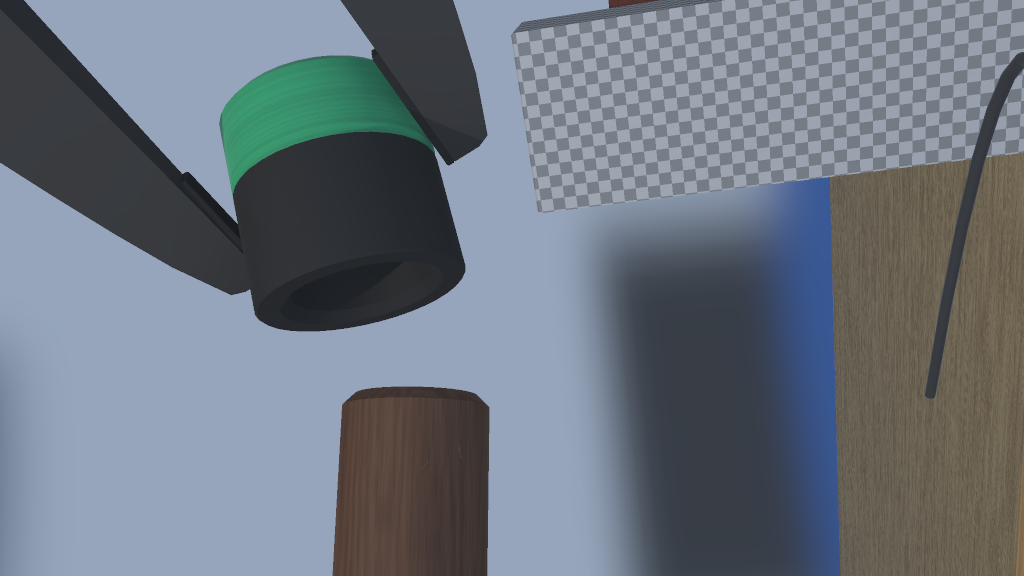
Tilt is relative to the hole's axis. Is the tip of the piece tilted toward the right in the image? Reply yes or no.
yes

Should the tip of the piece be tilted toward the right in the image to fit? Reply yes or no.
no

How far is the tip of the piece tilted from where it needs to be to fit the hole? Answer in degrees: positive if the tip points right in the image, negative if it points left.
+15.2°

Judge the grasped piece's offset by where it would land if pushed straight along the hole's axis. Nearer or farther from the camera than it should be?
nearer

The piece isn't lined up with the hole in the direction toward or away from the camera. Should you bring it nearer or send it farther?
Farther

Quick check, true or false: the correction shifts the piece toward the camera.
False

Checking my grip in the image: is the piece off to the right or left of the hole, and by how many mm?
Right, 5.0 mm

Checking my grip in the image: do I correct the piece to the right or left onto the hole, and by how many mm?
Left, 5.0 mm

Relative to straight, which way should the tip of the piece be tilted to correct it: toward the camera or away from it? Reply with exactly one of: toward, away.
away
